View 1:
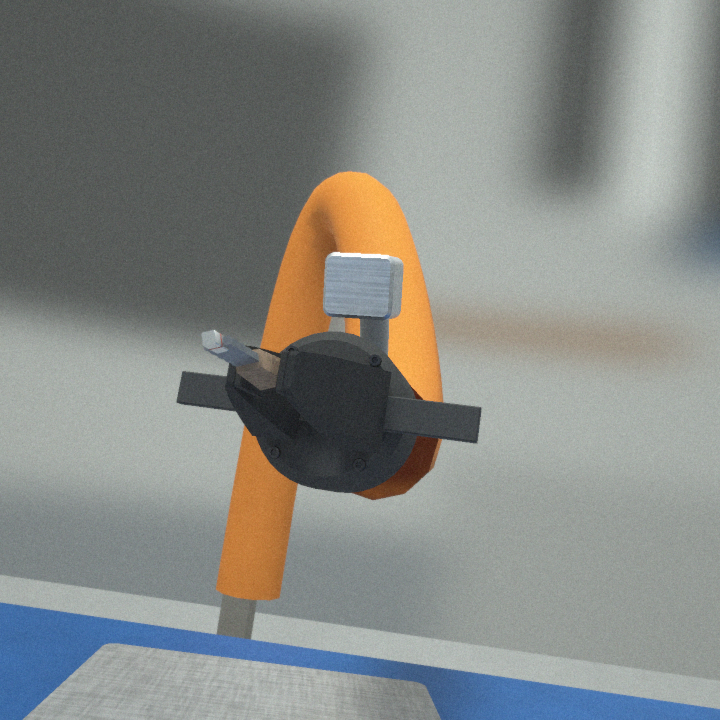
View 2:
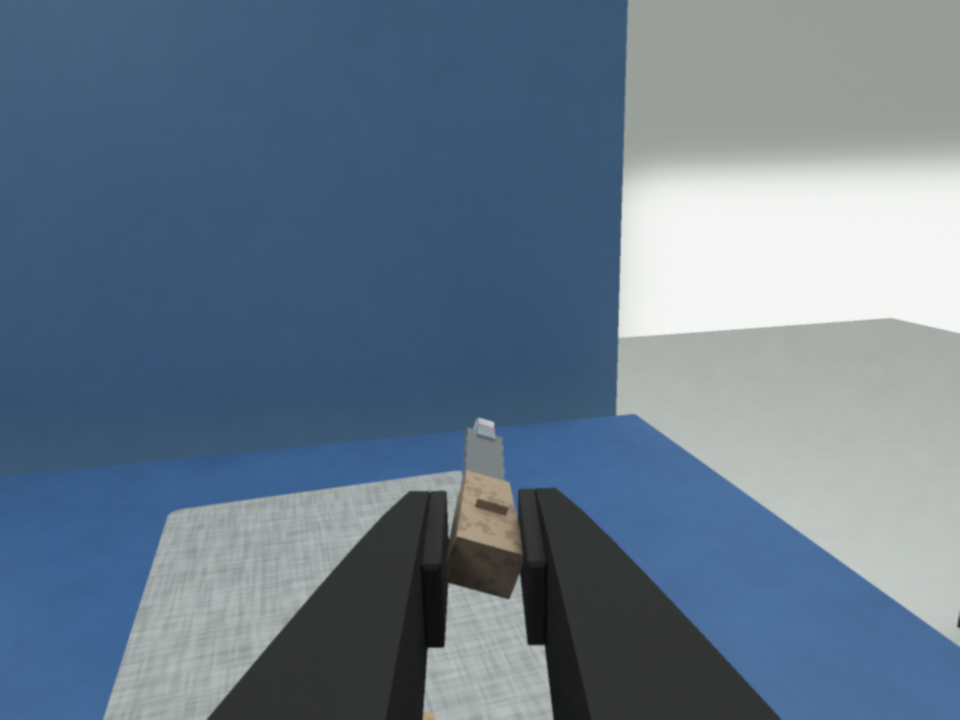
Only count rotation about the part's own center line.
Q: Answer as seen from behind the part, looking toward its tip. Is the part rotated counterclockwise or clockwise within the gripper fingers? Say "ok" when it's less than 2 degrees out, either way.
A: clockwise
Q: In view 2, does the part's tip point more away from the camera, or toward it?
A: away
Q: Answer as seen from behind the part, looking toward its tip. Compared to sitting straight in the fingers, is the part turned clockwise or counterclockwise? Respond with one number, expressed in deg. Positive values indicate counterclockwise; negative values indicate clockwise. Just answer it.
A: -19
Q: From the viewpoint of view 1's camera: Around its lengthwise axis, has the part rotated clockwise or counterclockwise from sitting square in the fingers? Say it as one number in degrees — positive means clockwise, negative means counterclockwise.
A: -19
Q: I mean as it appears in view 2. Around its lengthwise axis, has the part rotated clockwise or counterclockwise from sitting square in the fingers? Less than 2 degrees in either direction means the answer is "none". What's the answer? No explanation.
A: clockwise
